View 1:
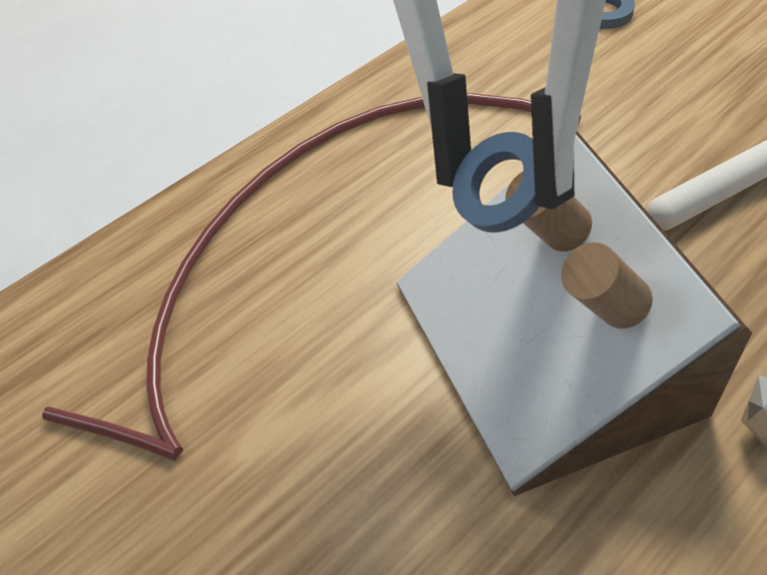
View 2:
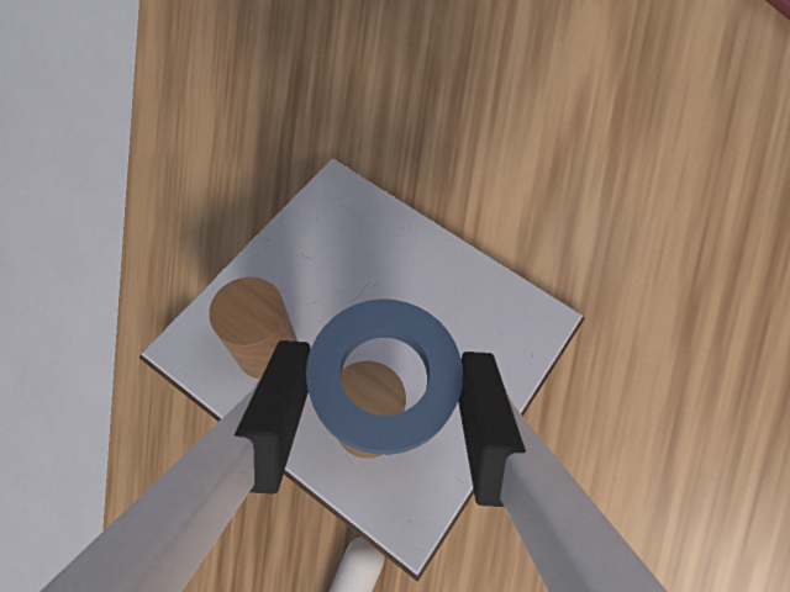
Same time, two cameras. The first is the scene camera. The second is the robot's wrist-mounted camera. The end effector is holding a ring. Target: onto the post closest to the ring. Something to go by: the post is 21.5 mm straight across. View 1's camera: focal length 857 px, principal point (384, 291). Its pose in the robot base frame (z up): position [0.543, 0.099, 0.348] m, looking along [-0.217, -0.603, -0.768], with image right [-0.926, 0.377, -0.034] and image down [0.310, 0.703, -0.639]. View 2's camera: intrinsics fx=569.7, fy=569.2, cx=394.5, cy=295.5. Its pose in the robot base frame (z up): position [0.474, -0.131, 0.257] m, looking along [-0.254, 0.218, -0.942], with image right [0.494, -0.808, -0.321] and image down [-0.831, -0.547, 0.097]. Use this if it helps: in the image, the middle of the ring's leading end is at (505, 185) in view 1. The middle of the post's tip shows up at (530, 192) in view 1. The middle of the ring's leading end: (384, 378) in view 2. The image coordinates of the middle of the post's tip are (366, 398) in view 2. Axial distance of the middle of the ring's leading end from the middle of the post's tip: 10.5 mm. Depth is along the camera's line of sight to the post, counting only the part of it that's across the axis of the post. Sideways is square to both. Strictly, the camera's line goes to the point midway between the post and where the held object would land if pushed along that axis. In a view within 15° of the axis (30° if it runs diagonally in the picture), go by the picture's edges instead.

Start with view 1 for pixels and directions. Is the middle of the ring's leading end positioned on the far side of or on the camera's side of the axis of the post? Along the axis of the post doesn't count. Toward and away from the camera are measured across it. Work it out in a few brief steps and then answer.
View 1: leading end at (505, 185), post at (530, 192)
View 2: leading end at (384, 378), post at (366, 398)
Let g be the gap along the axis, d the offset away from view 1's camera, and s the offset downward in view 1
s ≈ 4.5 mm
In view 1 it looks 8.5 mm out along the axis: 0.61 g + 0.79 d - 0.01 s = 8.5
In view 2 it looks 4.7 mm across the axis (right is positive): 0.85 d + 0.52 s = 4.7
Solving: g = 10.4 mm, d = 2.8 mm
Final answer: far side
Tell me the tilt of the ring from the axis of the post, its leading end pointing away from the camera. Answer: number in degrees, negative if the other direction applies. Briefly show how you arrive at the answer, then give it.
If it were straight, the ring would be seen about 39° from end-on
It's seen about 40° from end-on
Its rear end leans 40 - 39 = 1° away from the camera, so its leading end points towards the camera
Final answer: -1
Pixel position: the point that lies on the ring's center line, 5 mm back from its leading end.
(498, 180)
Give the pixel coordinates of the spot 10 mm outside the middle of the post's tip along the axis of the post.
(518, 181)
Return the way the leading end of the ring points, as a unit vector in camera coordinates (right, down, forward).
[0.59, 0.34, 0.74]
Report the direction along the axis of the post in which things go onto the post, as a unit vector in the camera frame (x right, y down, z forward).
[0.58, 0.33, 0.75]
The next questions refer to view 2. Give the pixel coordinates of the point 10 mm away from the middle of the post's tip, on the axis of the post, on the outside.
(366, 388)
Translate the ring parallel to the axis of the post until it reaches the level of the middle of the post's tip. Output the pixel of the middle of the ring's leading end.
(383, 388)
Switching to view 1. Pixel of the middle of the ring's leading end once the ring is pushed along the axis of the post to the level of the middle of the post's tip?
(517, 197)
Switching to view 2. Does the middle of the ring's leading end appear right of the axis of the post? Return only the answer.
yes
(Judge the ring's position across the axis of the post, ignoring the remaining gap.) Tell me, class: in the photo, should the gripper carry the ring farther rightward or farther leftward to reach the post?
It should carry it farther leftward.
